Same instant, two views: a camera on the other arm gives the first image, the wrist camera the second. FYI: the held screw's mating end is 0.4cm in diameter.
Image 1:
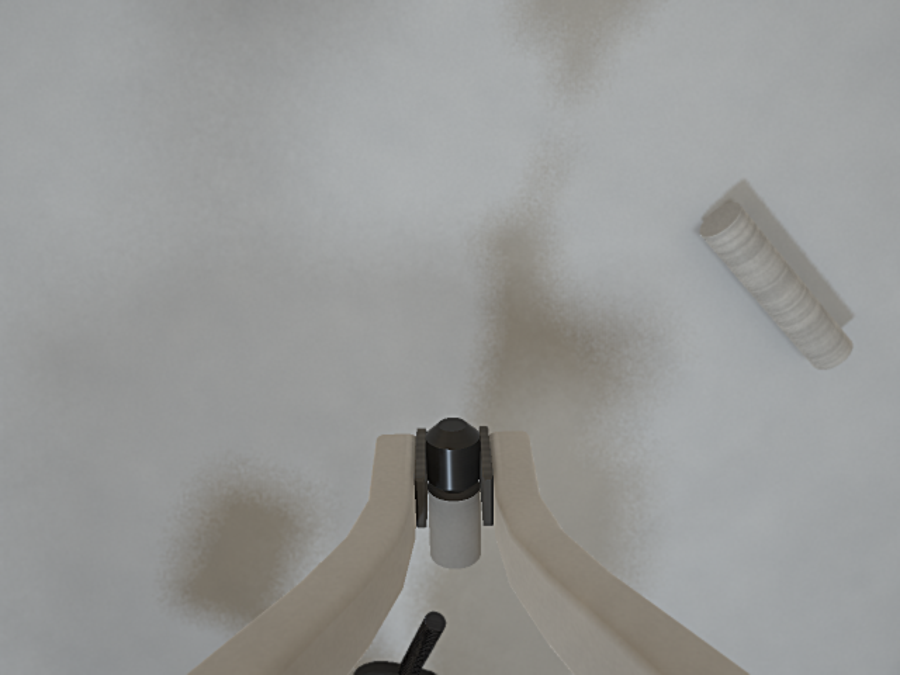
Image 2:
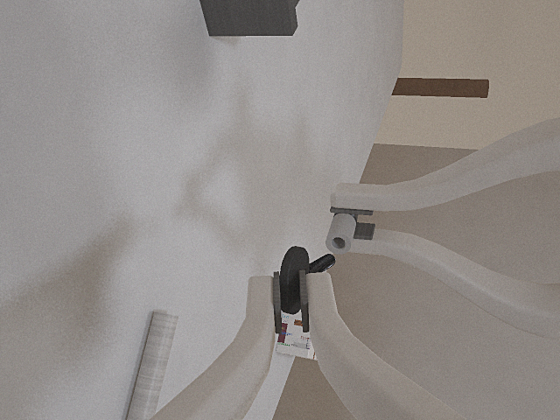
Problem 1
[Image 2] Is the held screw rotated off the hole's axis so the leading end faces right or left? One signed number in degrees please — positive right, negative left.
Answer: 18
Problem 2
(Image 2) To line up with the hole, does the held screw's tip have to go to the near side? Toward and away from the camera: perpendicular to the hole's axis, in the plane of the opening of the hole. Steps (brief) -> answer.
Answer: Image 2: leading end at (329,259), hole at (338,243)
Image 1: leading end at (435,620), hole at (455,552)
Let g be the gap along the axis, d the offset away from image 2's camera, and s the offset to the right in image 2
s ≈ -1.1 mm
In image 2 it looks 5.3 mm out along the axis: 0.57 g + 0.82 d = 5.3
In image 1 it looks 11.2 mm out along the axis: 0.79 g - 0.16 d + 0.6 s = 11.2
Solving: g = 14.3 mm, d = -3.5 mm
So: No
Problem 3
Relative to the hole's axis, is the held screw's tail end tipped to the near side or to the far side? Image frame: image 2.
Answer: Near side
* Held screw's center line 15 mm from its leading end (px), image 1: (410,666)
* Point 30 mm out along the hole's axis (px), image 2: (321,303)
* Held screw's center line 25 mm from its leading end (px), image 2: (291,282)
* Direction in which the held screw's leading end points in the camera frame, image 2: [0.48, -0.15, 0.86]
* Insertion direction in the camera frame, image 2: [0.25, -0.49, 0.83]
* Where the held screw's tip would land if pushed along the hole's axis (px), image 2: (337,234)
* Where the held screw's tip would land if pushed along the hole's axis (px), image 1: (433,552)
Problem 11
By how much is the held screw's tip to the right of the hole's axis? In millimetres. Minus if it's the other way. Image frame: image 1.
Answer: -3.7
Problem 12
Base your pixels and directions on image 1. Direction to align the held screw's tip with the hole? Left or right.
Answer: Right
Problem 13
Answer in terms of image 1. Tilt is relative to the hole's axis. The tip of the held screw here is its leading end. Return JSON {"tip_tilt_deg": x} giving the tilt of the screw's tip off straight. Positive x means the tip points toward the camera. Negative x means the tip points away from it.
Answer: {"tip_tilt_deg": 15}
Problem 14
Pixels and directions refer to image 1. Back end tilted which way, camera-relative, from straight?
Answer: Away from the camera.
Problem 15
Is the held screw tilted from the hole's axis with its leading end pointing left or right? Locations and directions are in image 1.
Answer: Right
